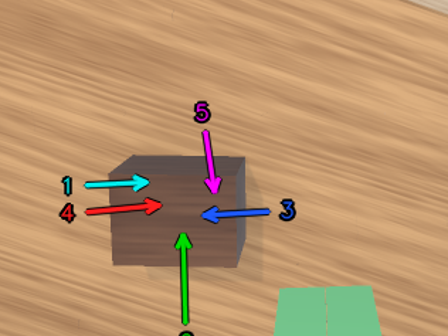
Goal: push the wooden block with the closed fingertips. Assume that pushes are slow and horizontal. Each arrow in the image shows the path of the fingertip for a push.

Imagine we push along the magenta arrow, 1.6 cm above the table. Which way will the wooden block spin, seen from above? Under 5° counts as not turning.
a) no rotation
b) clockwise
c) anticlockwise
b
